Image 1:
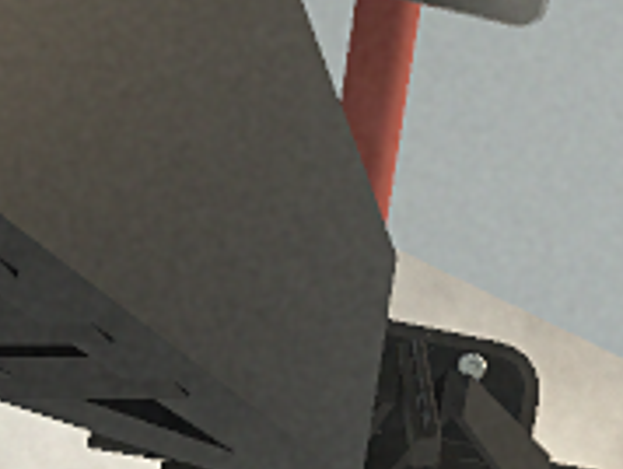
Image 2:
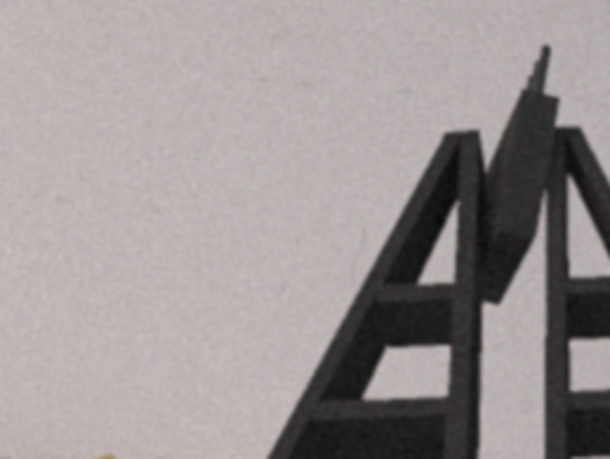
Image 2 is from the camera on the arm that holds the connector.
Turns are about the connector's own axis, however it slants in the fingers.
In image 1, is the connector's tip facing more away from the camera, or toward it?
Toward
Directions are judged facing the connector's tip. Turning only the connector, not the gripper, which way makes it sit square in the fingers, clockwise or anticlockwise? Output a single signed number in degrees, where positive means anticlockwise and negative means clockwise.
-19
